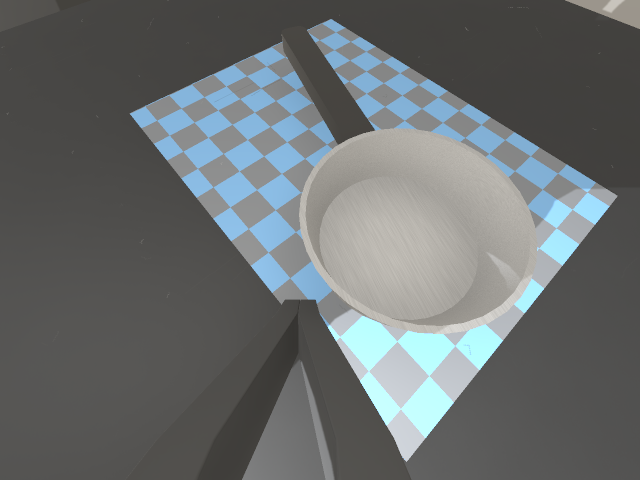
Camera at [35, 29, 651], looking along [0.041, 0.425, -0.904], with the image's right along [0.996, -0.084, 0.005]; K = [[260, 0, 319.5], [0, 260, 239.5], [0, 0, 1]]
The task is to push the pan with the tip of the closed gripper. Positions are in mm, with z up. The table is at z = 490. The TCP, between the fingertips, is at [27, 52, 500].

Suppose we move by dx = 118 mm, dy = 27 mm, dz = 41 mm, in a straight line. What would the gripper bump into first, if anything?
The pan

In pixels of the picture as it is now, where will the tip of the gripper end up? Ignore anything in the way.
[537, 226]

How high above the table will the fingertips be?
51 mm

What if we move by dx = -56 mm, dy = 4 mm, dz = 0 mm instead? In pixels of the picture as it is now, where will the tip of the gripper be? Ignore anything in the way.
[200, 319]
